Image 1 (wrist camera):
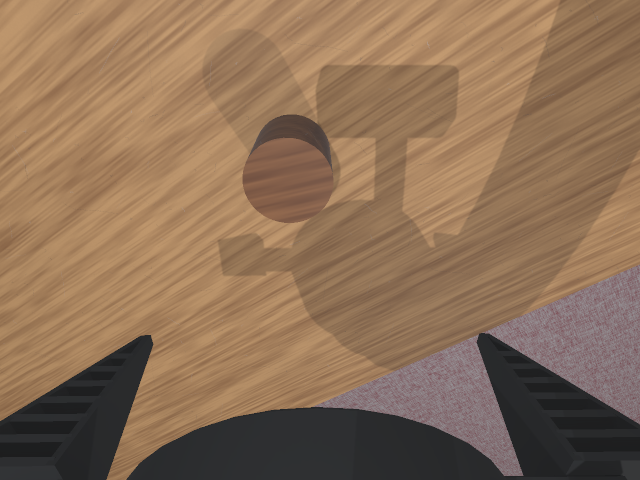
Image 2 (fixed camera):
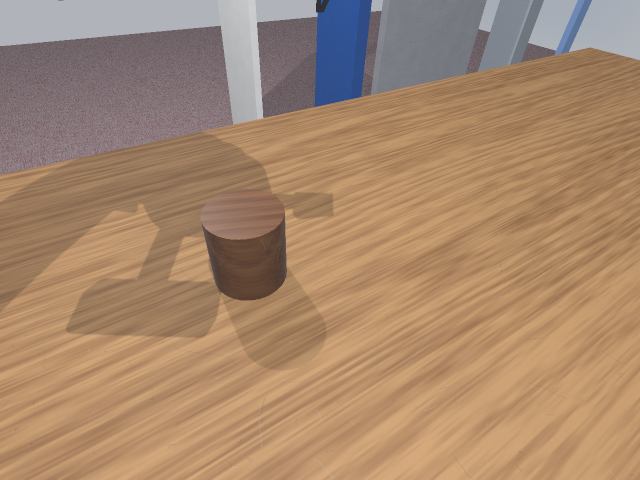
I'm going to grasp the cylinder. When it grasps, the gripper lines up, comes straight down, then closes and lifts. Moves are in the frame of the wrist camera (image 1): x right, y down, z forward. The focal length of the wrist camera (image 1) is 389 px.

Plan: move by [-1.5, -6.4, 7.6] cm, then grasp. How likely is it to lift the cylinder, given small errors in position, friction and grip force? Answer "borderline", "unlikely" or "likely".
unlikely

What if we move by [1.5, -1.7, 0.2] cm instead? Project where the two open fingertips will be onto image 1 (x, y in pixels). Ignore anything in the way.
[200, 285] and [520, 284]

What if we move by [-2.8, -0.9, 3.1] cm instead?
[116, 298] and [378, 297]

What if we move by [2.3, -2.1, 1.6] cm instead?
[234, 270] and [522, 269]

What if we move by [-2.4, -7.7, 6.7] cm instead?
[161, 151] and [375, 151]

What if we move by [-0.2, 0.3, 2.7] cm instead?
[176, 330] and [445, 328]

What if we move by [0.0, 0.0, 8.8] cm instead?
[220, 299] and [413, 298]

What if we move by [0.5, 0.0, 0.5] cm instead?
[174, 335] and [486, 333]

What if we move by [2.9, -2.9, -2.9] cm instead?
[218, 255] and [639, 253]
